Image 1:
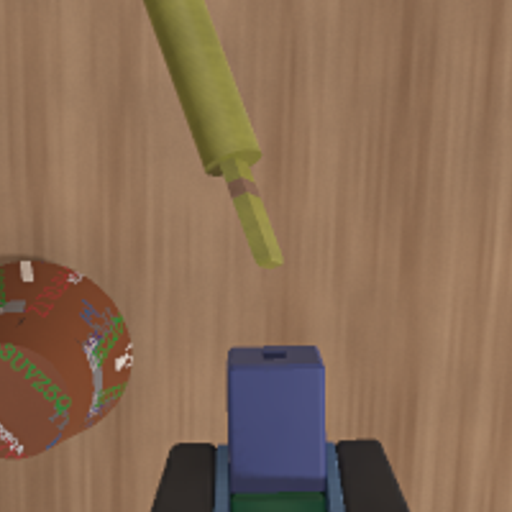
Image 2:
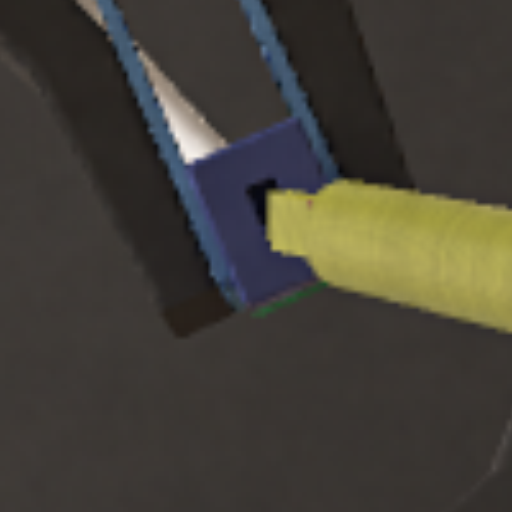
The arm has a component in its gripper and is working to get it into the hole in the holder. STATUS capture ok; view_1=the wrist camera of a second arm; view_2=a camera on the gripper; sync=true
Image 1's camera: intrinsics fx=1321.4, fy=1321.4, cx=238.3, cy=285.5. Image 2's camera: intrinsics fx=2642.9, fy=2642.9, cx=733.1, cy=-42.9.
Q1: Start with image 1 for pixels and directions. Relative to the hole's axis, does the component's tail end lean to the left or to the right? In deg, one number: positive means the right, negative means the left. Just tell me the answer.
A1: -19
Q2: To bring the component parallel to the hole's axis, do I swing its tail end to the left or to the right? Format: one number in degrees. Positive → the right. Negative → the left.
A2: 19
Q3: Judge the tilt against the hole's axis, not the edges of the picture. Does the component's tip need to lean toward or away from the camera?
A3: It needs to lean away from the camera.
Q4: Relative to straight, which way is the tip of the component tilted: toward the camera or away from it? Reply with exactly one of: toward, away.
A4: toward
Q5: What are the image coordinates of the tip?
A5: (271,265)
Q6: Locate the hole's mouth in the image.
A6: (274,354)
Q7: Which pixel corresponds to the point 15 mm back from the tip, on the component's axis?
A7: (217,121)
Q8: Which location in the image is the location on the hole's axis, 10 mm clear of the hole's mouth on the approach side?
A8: (272,247)
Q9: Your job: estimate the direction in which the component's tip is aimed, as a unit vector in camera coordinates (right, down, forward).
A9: [0.33, 0.92, -0.20]
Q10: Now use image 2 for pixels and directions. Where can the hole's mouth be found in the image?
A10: (272,211)
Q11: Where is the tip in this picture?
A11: (278,219)
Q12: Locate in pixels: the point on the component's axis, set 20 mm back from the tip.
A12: (409,248)
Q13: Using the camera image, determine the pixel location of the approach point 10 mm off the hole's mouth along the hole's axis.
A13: (269,200)
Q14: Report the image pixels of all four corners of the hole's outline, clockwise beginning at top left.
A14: (245,189), (273,176), (298,233), (270,245)
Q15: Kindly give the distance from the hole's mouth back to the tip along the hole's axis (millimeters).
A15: 8
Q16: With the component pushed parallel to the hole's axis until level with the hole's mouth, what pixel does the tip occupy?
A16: (280,226)
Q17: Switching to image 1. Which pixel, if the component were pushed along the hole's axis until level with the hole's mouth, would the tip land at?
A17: (273,352)
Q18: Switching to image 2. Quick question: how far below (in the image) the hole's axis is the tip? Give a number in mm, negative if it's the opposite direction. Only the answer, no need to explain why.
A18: 1
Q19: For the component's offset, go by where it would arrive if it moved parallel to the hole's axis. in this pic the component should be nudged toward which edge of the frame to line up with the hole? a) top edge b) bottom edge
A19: a
